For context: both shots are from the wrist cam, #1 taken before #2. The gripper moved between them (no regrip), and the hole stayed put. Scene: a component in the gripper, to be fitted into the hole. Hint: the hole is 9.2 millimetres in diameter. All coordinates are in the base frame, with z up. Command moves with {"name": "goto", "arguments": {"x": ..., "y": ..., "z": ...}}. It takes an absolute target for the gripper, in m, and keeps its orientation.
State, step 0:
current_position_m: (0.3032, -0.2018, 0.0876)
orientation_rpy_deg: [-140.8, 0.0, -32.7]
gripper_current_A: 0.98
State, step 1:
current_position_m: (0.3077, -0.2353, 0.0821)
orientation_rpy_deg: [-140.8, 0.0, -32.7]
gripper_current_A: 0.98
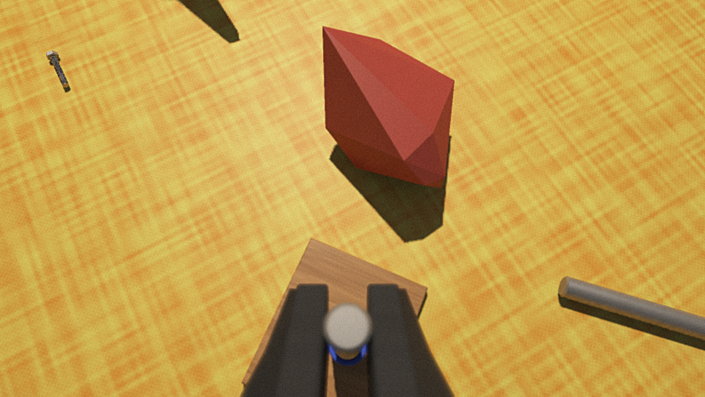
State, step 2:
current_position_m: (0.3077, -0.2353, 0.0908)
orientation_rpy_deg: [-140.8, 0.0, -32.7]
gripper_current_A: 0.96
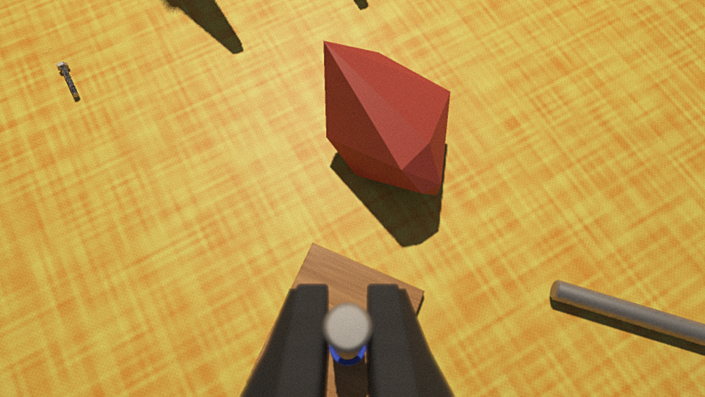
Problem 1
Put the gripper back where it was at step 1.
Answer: {"name": "goto", "arguments": {"x": 0.3077, "y": -0.2353, "z": 0.0821}}
